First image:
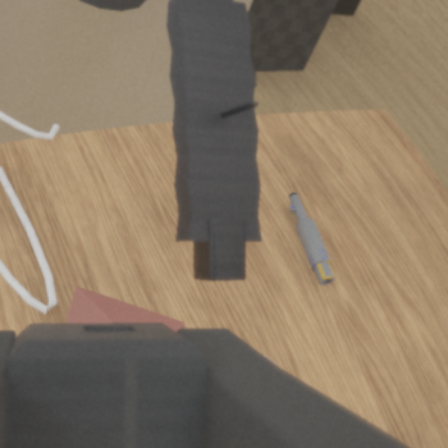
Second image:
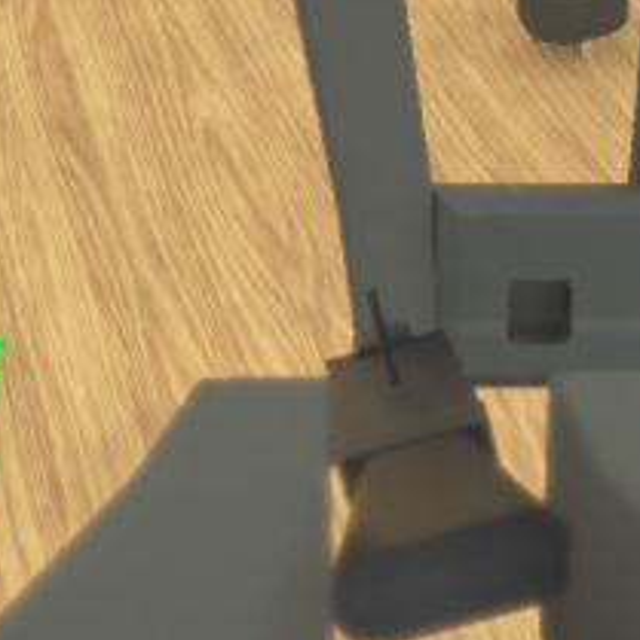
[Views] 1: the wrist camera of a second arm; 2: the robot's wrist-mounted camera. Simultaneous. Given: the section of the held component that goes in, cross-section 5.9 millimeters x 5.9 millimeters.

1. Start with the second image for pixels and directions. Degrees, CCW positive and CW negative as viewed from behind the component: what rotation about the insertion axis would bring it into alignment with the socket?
-14°
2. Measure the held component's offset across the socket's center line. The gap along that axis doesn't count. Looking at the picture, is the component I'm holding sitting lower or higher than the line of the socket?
lower
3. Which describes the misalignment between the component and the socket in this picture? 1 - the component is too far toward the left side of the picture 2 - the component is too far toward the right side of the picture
1
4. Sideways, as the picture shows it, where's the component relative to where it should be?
Too far left
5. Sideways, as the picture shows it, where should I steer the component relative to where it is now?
Further right
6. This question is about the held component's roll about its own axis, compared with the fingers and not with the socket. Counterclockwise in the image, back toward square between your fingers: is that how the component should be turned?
No
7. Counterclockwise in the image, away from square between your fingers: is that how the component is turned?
Yes
